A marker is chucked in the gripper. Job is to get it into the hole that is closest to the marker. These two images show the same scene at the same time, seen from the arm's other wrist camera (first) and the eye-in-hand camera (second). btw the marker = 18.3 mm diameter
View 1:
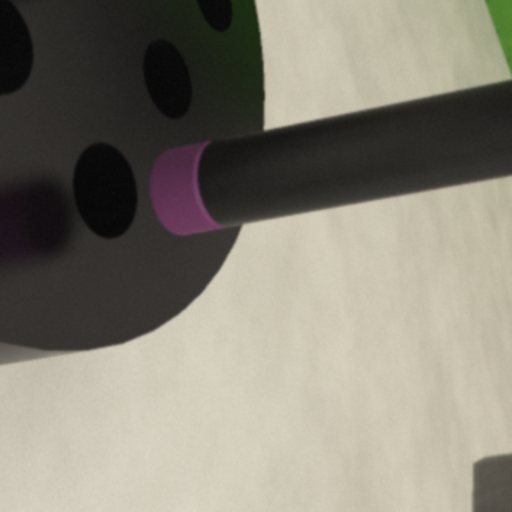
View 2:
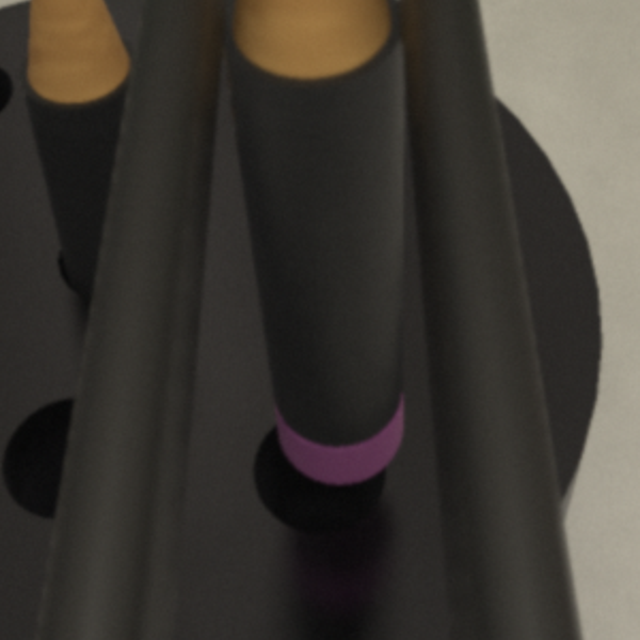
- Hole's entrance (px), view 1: [107, 190]
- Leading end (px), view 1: [174, 192]
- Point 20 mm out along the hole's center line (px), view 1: [192, 173]
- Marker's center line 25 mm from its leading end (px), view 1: [281, 172]
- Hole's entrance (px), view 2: [319, 468]
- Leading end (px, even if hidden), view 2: [340, 426]
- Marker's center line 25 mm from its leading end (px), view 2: [334, 334]
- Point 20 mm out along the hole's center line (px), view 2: [318, 398]
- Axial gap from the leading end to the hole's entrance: 14.5 mm
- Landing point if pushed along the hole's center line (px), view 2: [340, 476]
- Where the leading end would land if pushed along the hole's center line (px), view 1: [113, 204]

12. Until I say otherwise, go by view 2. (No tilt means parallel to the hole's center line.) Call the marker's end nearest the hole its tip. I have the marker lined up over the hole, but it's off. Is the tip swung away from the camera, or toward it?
Away from the camera.

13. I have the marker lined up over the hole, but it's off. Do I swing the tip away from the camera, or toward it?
Toward the camera.

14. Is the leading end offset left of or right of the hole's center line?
Right

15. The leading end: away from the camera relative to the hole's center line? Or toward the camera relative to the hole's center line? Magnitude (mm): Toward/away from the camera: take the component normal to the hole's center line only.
1.3 mm toward

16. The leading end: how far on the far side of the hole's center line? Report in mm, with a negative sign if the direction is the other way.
-1.3

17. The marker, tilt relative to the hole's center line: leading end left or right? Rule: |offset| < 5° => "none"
none
